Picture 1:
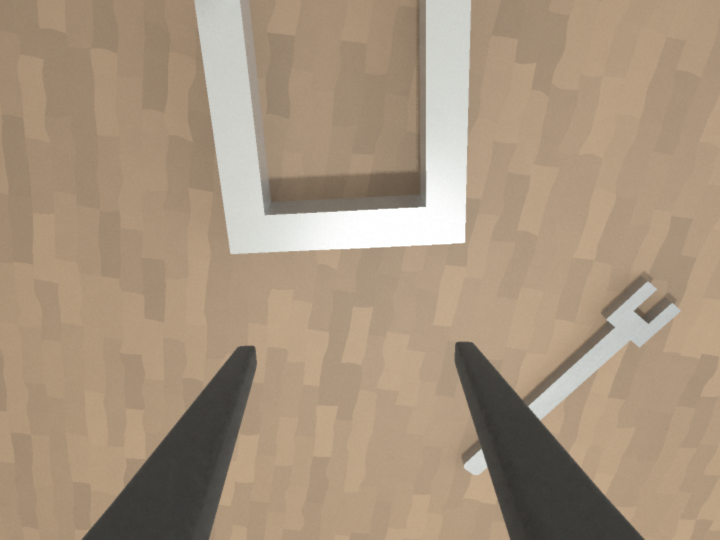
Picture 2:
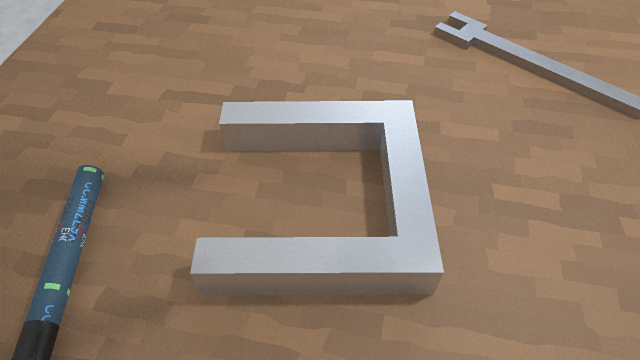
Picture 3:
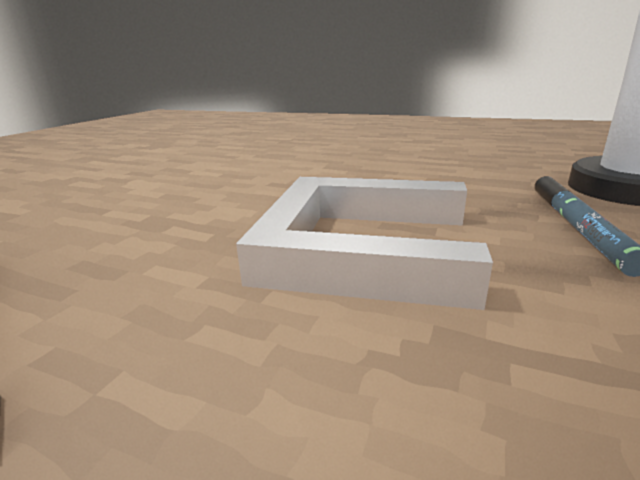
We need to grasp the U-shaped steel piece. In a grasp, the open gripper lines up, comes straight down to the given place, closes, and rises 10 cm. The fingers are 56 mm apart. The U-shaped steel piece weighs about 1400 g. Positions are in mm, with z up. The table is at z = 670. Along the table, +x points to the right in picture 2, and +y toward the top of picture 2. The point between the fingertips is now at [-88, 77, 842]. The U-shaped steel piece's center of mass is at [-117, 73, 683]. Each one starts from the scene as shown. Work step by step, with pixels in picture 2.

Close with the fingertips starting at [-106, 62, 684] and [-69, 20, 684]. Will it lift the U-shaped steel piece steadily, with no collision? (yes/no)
Open fingertips: [358, 201] and [432, 264]
Their height above the table: 14 mm
Way in: a finger hits the U-shaped steel piece at [433, 257].
Answer: no

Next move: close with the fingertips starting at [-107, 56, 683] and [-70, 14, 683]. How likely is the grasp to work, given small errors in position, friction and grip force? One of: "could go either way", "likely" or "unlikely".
Open fingertips: [356, 211] and [432, 275]
Their height above the table: 13 mm
Way in: a finger hits the U-shaped steel piece at [440, 261].
Answer: unlikely
